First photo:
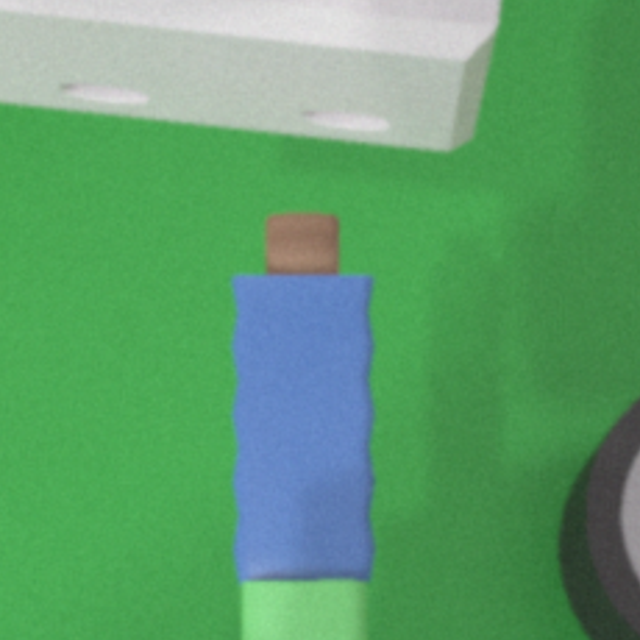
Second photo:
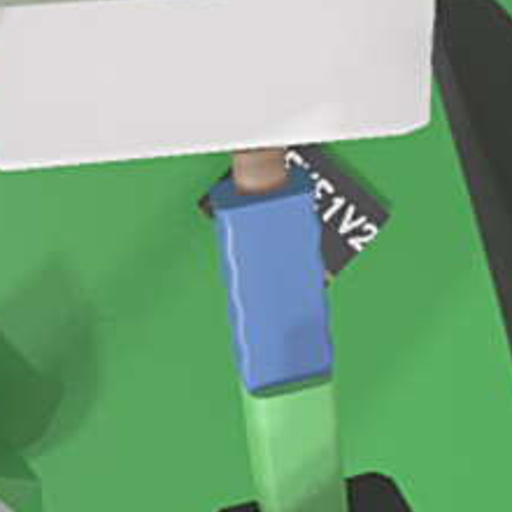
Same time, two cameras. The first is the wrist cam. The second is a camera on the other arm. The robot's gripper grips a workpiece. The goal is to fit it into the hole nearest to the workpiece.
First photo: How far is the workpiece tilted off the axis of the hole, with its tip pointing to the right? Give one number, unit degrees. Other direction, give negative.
-6.9
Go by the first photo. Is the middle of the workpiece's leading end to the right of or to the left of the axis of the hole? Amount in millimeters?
2.4 mm left
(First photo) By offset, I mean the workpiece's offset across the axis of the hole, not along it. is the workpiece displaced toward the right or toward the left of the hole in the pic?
toward the left
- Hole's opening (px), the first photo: (345, 120)
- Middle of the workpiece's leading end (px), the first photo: (302, 216)
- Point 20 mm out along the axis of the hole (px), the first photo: (315, 385)
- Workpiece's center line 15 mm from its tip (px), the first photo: (303, 417)
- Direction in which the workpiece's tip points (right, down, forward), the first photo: [-0.01, -1.00, -0.02]
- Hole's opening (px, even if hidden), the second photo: (280, 73)
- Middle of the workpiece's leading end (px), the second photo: (257, 145)
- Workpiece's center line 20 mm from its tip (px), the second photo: (277, 310)
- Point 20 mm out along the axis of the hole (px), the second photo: (278, 249)
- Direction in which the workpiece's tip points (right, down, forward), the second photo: [-0.12, -0.93, -0.36]
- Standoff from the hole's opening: 7.6 mm
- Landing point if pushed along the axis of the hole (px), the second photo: (257, 76)
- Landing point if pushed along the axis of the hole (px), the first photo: (314, 115)
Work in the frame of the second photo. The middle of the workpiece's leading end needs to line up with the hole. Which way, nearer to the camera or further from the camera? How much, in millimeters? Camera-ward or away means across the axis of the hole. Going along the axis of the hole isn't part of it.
0.7 mm further
